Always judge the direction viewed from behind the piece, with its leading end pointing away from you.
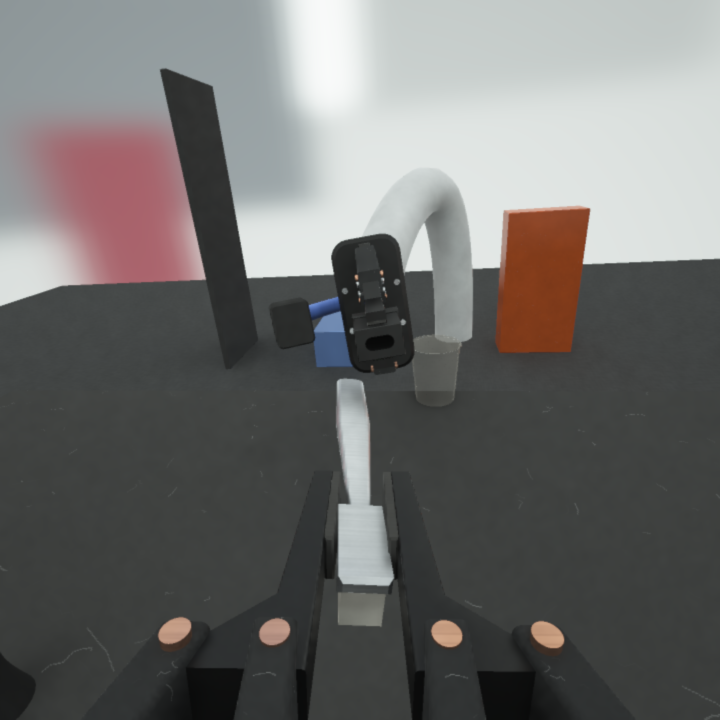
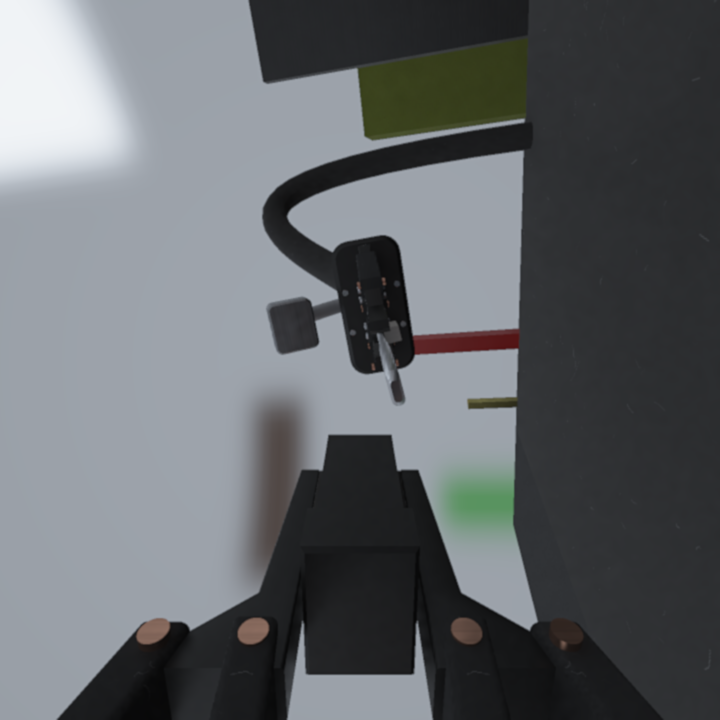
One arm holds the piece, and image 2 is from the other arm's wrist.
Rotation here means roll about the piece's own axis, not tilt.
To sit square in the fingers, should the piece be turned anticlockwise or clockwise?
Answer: anticlockwise
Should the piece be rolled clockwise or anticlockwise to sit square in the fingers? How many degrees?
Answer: 5 deg anticlockwise
